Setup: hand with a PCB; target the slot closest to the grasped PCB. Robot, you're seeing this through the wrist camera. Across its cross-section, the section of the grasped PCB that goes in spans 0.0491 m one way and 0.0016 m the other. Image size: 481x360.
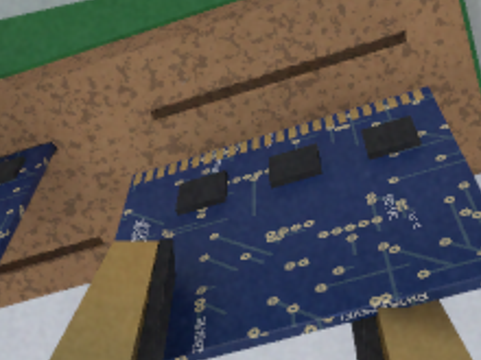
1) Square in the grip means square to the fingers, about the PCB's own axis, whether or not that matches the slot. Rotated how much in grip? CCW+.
+18.2°
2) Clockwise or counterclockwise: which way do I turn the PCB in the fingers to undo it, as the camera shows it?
clockwise
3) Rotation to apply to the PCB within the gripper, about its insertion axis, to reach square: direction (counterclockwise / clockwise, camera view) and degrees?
clockwise, 18.2°
